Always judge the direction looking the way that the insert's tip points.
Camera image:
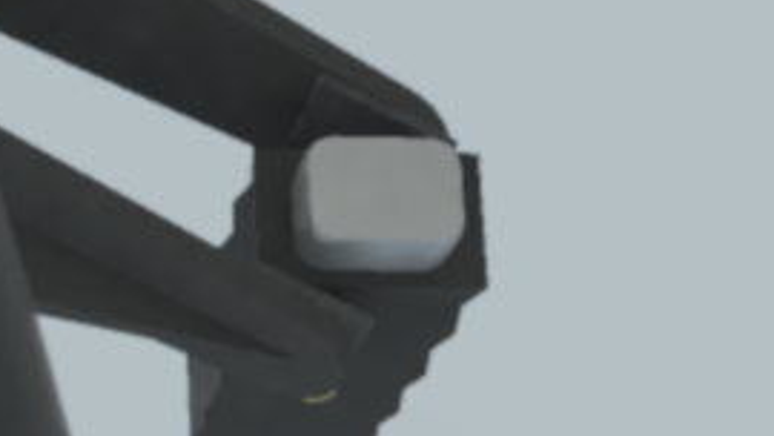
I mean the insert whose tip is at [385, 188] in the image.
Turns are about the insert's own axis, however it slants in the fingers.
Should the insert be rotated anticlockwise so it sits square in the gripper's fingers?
yes
